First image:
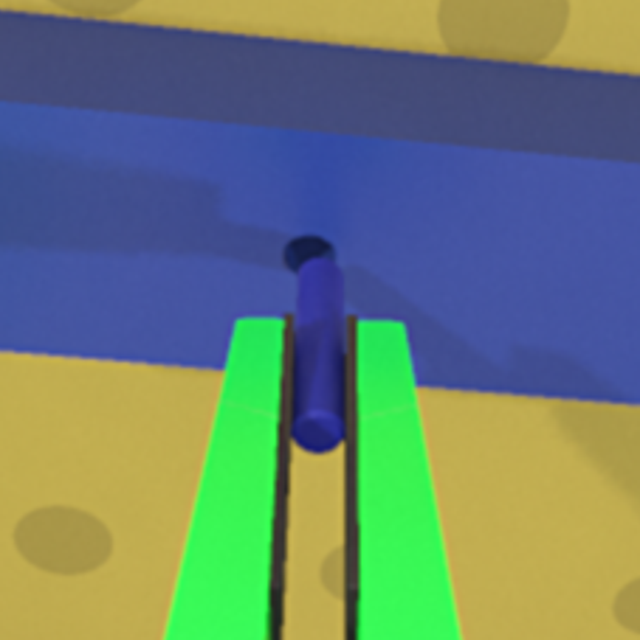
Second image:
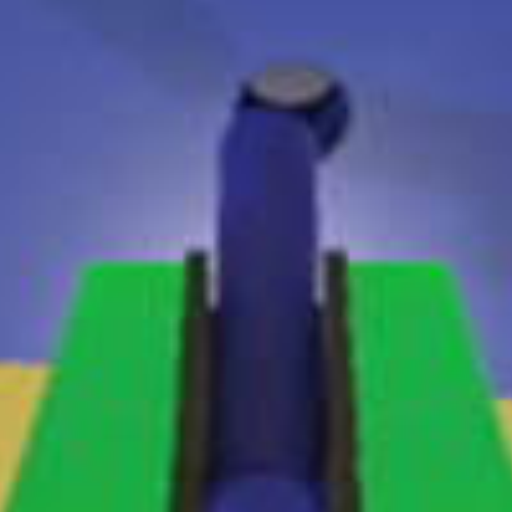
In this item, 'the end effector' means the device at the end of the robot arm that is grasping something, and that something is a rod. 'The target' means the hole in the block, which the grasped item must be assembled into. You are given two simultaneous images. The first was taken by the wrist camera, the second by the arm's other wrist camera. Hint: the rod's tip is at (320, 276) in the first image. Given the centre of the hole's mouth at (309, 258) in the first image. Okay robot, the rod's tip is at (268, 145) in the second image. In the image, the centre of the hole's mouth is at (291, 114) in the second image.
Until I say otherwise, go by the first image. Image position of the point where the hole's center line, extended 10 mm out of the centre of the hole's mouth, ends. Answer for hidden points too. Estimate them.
(308, 308)

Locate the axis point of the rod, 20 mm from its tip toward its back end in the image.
(319, 369)

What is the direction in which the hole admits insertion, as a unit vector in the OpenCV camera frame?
[-0.01, -0.62, 0.78]

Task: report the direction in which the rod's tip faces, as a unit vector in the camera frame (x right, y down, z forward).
[-0.01, -0.54, 0.84]

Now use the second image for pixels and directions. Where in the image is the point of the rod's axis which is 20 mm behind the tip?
(266, 359)

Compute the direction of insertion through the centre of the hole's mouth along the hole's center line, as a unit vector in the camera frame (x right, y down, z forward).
[0.00, -0.42, 0.91]

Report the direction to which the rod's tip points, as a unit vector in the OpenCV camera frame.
[0.00, -0.51, 0.86]

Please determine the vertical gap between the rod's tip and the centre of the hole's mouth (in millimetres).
4 mm

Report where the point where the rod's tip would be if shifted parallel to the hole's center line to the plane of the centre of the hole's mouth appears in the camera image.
(267, 117)

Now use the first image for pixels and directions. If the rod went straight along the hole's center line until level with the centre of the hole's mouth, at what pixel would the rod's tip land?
(320, 257)

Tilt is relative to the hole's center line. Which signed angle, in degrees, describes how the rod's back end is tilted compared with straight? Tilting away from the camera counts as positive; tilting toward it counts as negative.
-5.9°

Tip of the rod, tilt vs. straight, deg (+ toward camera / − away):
-5.9°

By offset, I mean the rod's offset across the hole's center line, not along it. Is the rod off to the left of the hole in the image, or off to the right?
It's off to the right.
